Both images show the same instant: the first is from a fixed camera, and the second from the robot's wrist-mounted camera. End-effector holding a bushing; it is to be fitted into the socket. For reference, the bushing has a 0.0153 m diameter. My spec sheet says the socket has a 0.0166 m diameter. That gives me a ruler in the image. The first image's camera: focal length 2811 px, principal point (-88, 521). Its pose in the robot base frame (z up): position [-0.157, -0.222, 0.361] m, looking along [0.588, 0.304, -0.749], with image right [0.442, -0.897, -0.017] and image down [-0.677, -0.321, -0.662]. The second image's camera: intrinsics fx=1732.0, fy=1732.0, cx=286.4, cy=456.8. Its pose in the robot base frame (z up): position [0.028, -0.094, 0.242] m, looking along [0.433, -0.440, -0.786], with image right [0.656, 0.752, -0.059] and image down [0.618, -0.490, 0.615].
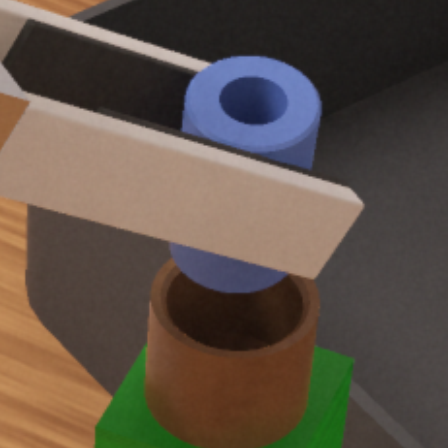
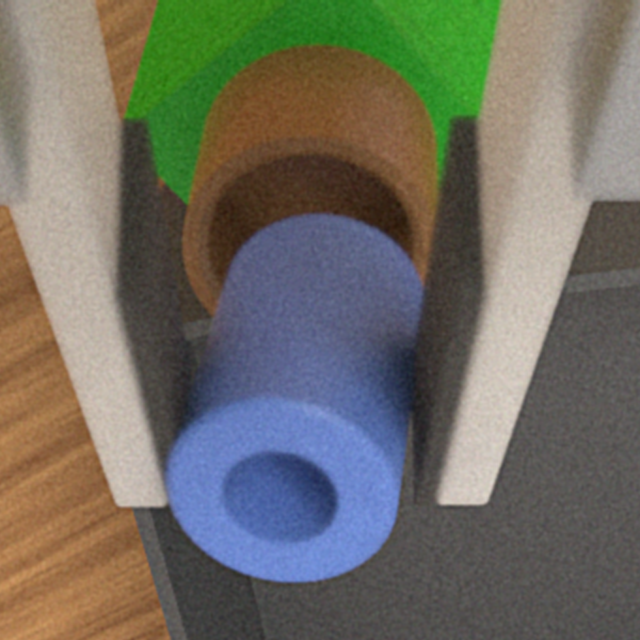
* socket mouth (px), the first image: (235, 298)
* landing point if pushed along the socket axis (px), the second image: (328, 252)
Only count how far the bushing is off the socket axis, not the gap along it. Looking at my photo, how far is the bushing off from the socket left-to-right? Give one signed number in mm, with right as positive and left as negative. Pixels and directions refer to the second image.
+1.5 mm
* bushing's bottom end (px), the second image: (324, 303)
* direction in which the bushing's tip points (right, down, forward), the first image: [0.00, 0.60, 0.80]
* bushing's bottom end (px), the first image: (233, 245)
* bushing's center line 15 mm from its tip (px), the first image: (245, 156)
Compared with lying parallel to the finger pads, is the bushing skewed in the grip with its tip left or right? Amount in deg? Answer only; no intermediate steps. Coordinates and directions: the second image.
8° right
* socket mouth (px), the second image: (310, 252)
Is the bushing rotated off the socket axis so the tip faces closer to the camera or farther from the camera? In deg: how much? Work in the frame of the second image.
0°
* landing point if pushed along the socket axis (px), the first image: (229, 290)
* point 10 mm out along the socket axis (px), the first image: (240, 237)
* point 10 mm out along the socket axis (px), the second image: (303, 321)
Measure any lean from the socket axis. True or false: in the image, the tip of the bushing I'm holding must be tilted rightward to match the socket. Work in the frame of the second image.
False
